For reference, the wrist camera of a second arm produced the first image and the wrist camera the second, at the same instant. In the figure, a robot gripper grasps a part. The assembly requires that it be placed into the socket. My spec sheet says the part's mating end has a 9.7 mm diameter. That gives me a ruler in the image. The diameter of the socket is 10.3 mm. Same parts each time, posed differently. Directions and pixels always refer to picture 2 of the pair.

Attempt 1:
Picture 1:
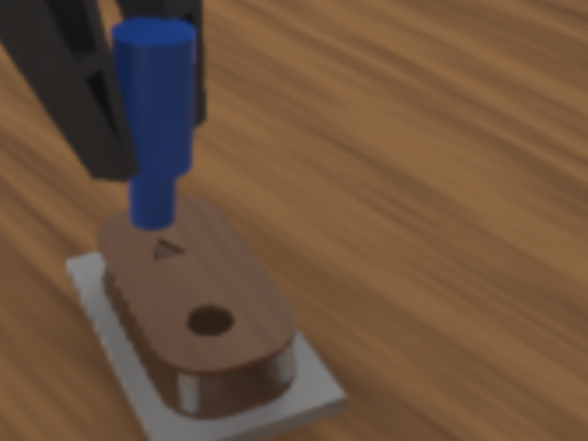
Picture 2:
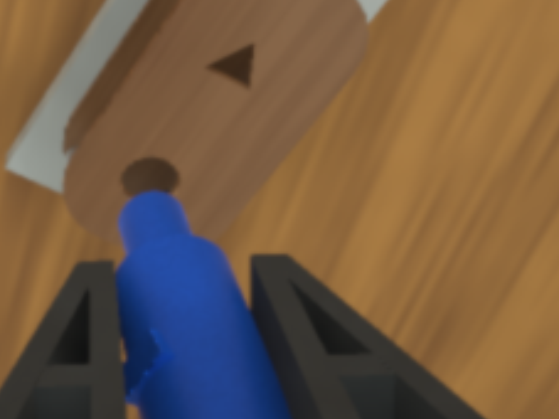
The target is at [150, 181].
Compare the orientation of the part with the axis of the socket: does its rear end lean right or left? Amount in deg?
Right, 7°
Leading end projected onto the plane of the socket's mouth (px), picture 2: [138, 124]

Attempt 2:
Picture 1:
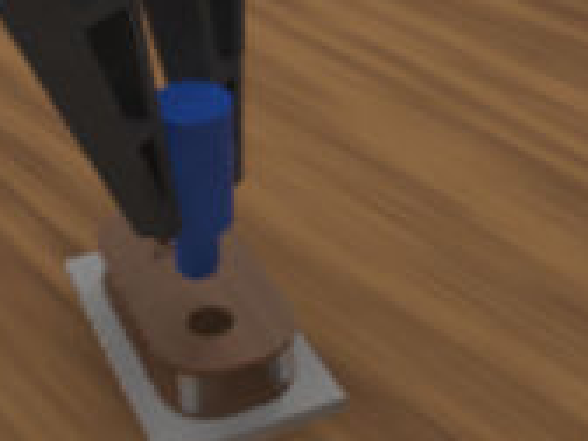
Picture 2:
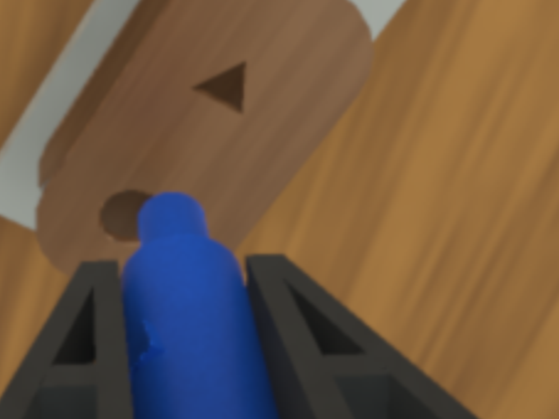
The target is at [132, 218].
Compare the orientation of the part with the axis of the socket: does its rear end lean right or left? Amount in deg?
0°
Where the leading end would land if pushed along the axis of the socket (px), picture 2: [164, 181]

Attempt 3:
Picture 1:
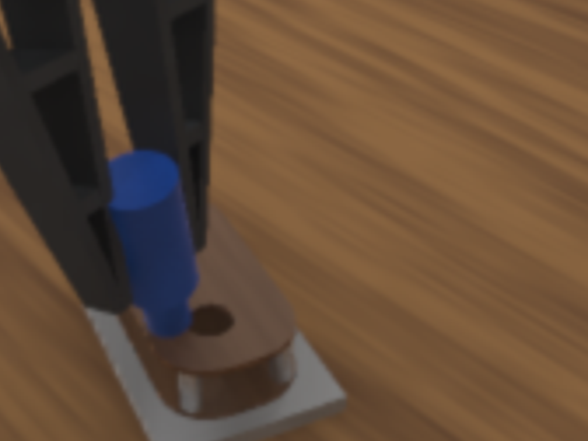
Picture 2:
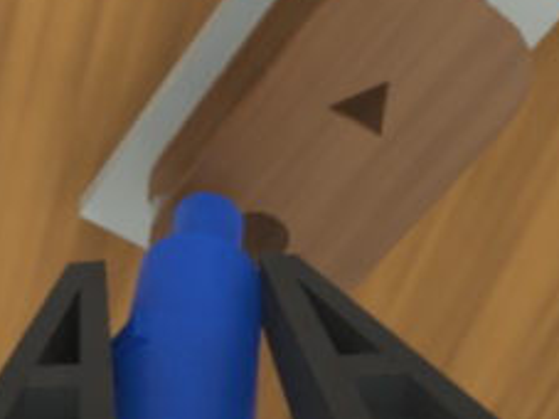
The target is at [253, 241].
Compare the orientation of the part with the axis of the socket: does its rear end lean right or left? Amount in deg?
Left, 10°
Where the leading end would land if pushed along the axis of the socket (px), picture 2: [207, 209]

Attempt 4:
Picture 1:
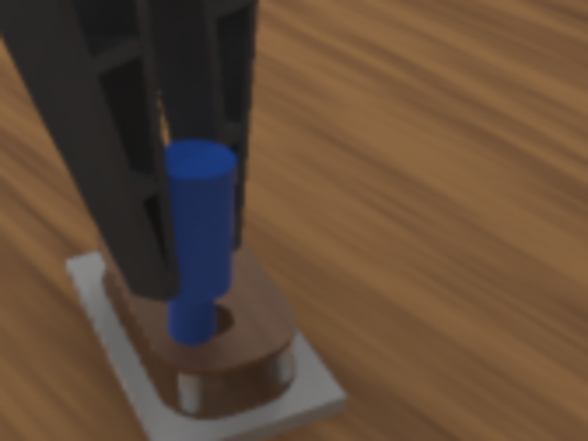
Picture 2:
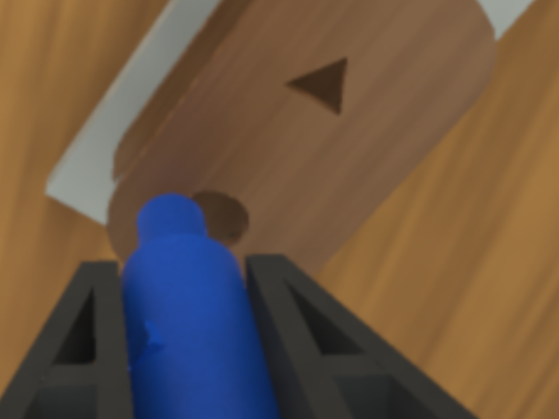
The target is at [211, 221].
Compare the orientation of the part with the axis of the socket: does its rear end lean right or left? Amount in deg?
Right, 7°
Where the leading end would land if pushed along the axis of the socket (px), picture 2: [169, 216]

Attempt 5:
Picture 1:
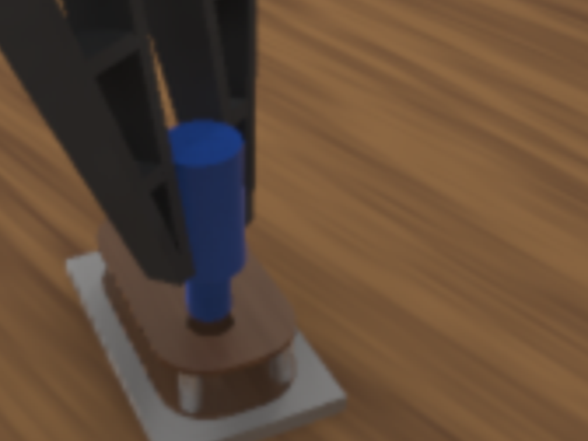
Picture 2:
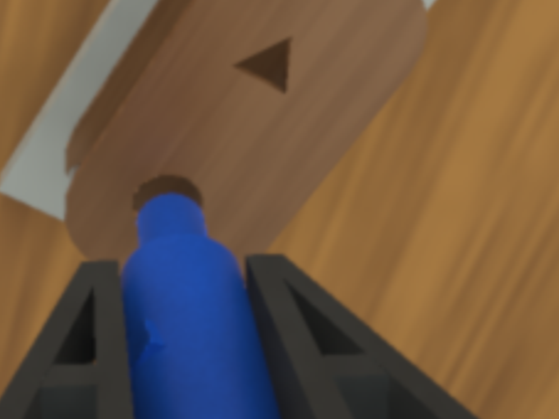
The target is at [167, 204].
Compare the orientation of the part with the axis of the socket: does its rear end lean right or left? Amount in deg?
0°
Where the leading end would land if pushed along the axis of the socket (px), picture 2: [167, 204]

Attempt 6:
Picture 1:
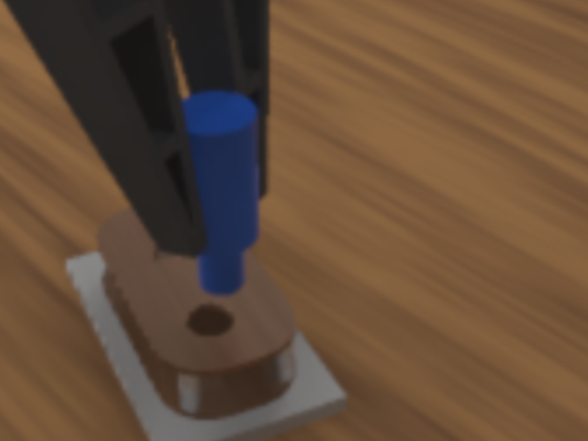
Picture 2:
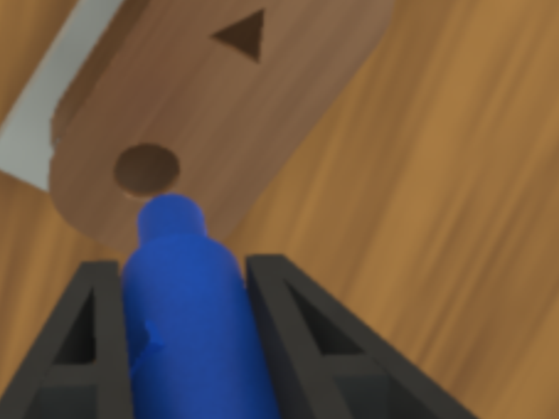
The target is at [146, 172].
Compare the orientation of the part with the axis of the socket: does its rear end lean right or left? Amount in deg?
0°
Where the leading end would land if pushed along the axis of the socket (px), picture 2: [163, 181]
